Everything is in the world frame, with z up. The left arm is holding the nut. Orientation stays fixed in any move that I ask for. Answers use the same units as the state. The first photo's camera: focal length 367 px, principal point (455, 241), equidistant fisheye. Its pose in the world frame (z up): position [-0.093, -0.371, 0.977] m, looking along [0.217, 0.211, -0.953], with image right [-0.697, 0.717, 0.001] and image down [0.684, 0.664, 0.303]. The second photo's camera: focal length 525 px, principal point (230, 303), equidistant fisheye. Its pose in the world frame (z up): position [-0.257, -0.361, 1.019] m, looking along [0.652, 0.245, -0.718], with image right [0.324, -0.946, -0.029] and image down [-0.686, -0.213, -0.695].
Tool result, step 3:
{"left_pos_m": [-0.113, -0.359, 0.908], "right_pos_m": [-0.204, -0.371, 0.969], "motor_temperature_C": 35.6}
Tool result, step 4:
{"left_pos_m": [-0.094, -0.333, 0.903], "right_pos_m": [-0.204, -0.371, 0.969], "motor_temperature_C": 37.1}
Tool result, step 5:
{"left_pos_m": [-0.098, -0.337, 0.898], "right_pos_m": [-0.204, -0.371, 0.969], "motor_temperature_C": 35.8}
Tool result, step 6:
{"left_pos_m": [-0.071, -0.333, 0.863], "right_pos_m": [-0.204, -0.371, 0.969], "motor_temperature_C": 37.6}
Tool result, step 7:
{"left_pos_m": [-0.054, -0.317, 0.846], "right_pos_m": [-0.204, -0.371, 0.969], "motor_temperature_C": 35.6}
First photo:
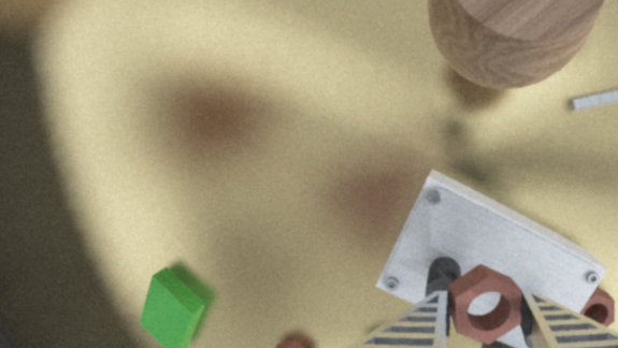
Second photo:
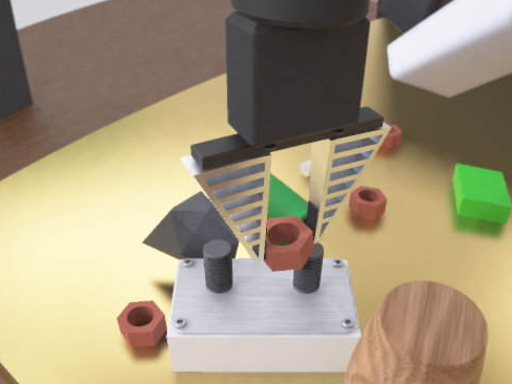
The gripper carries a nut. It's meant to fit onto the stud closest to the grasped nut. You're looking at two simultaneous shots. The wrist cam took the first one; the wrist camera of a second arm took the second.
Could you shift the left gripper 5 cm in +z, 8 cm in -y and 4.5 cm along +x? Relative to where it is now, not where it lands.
[0.045, -0.080, 0.050]
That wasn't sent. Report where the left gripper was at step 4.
[-0.094, -0.333, 0.903]
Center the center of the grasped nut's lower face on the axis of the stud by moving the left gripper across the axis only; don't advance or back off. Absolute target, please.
[-0.042, -0.327, 0.846]
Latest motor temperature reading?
35.6 C
